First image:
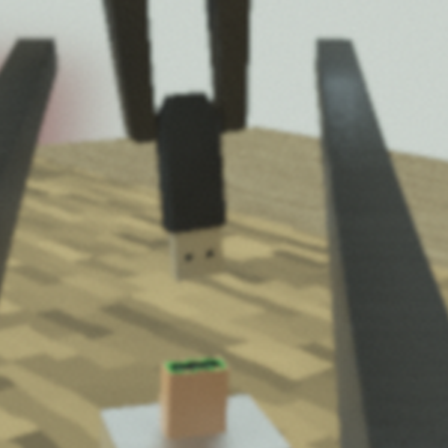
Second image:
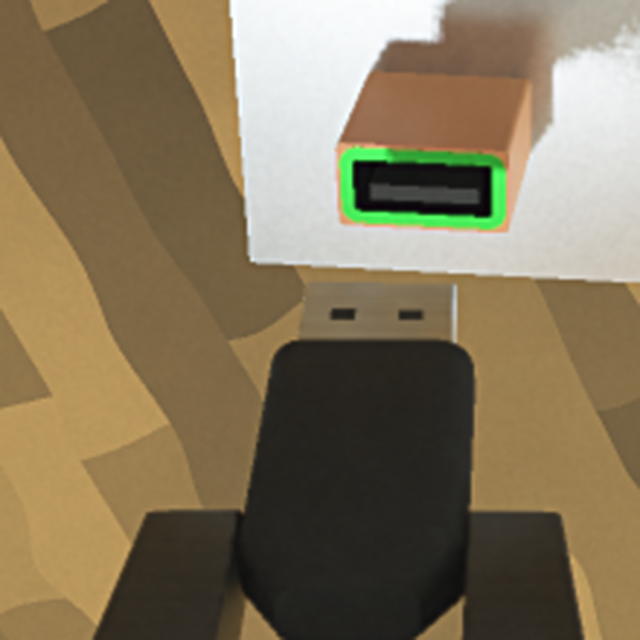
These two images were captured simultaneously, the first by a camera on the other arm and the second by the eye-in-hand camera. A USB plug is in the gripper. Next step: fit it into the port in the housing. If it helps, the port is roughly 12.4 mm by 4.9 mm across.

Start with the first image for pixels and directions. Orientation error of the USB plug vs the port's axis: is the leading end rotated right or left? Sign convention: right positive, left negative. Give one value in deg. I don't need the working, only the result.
6
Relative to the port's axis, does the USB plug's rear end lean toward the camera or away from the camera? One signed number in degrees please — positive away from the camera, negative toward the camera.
-2
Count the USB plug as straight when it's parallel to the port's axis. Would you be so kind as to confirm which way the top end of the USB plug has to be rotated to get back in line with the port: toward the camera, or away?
Away
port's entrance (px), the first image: (195, 365)
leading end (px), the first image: (198, 275)
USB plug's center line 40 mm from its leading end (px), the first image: (186, 111)
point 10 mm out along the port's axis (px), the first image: (196, 325)
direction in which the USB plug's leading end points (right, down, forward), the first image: [0.06, 0.99, 0.16]
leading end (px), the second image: (381, 307)
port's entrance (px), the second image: (422, 188)
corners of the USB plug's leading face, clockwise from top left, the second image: (305, 281), (456, 281), (457, 332), (308, 332)
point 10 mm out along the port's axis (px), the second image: (405, 238)
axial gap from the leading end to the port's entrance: 22.4 mm
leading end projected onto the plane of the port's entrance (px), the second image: (423, 189)
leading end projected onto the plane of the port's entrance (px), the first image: (195, 365)
